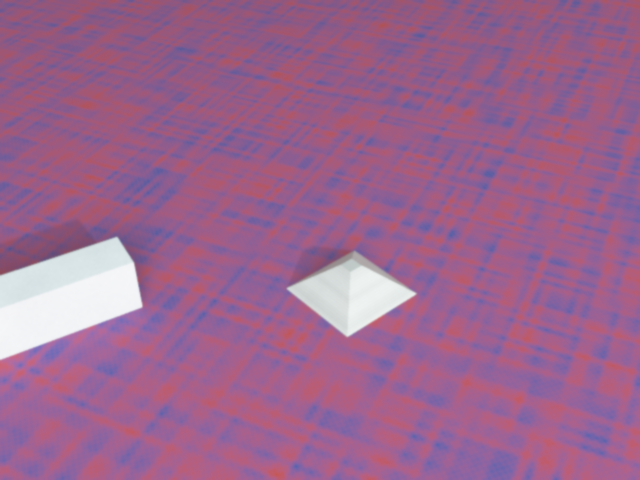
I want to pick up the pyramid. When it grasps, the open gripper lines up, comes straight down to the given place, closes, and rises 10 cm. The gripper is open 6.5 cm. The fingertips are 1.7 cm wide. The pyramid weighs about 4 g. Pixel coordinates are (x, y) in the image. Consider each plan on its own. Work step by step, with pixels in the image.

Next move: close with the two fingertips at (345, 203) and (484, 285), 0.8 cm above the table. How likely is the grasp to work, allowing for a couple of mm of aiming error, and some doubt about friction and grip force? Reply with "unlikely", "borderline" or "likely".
Way in: clear.
Between the pads: nothing. They close 1.2 cm to the side of it.
Answer: unlikely

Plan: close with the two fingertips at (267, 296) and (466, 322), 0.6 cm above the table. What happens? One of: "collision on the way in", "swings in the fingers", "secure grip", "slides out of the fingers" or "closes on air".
Way in: clear.
The fingers overlap it by 0.3 cm from their tips.
They meet a corner or a slope.
That's too steep for friction to hold.
Answer: slides out of the fingers
